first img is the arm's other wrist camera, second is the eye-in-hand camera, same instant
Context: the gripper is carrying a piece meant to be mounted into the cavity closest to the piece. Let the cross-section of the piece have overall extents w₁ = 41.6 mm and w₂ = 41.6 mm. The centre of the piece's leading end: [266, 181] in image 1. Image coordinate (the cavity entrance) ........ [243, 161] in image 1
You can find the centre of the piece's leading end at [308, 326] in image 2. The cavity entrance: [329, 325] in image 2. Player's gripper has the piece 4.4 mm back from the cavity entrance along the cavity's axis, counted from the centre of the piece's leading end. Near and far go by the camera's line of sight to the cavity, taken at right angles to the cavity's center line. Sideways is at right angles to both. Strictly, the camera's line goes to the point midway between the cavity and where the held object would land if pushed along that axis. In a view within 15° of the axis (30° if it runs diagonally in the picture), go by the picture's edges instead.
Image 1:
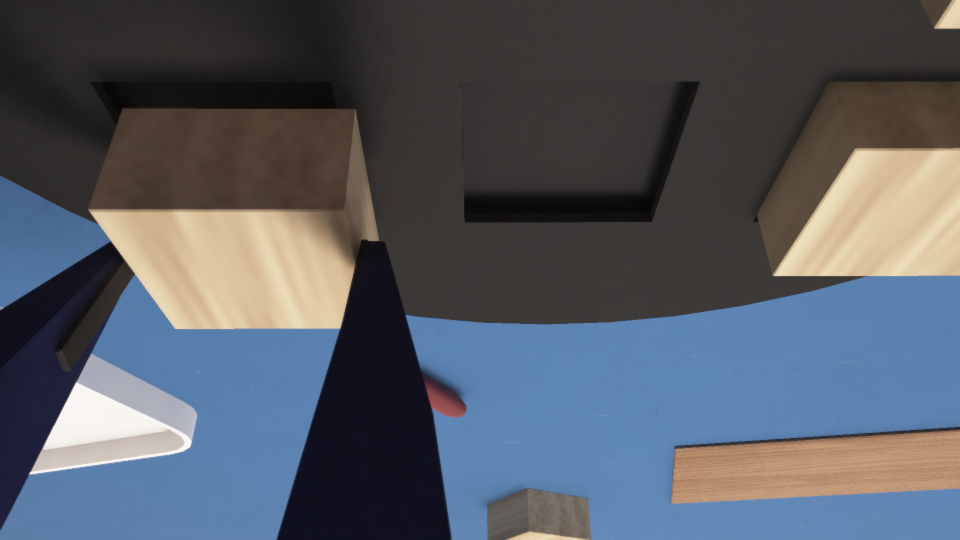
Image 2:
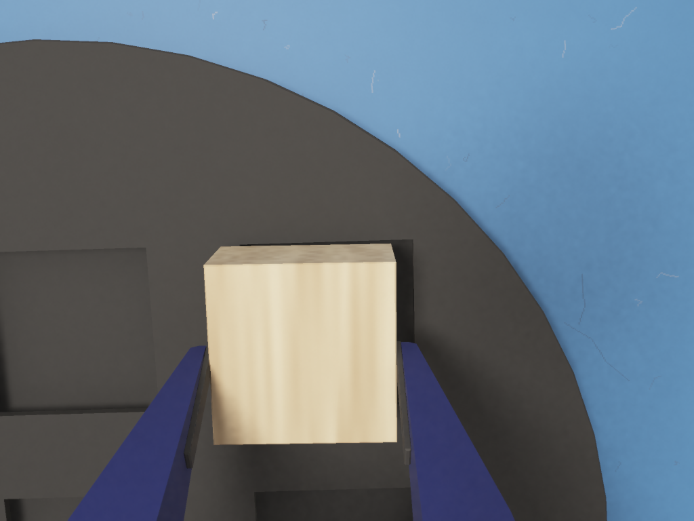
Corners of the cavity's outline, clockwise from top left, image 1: [90, 82], [330, 81], [362, 222], [174, 222]
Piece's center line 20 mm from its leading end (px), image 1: [251, 263]
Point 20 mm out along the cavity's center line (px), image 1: [225, 241]
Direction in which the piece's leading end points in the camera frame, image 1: [-0.01, -0.85, 0.53]
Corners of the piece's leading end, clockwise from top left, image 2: [220, 246], [390, 243], [392, 404], [229, 406]
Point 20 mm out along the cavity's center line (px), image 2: [327, 349]
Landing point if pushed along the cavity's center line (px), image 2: [309, 322]
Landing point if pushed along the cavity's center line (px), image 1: [269, 164]
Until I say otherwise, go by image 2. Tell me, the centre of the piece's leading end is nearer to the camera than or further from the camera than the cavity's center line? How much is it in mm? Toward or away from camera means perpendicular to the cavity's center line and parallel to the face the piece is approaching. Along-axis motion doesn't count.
Nearer, 0.3 mm
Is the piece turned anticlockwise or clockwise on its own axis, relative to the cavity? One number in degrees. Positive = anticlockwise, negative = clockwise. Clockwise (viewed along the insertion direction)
-0.7
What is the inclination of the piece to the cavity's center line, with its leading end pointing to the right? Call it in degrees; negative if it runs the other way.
0.4
